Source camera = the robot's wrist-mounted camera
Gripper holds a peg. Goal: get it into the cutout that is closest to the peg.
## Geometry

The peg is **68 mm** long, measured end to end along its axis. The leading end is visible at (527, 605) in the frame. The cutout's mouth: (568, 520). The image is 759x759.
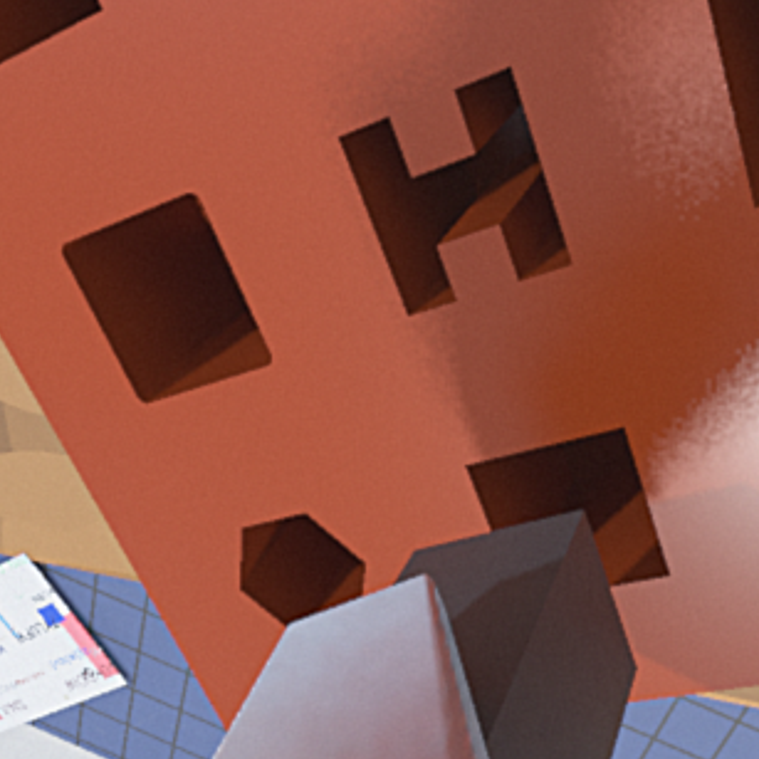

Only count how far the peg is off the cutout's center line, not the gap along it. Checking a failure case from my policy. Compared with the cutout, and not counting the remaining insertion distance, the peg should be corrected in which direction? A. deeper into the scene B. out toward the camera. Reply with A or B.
A
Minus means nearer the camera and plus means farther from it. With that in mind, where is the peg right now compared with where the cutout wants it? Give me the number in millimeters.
-2 mm
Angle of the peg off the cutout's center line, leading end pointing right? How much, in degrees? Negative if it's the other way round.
0
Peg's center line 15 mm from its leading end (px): (493, 683)
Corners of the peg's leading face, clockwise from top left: (425, 551), (580, 514), (629, 659), (481, 685)
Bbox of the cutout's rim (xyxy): [464, 426, 671, 603]
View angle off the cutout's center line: 32 degrees
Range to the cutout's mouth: 15.0 cm
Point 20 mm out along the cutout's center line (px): (528, 612)
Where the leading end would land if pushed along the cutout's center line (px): (570, 507)
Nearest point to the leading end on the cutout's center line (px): (525, 619)
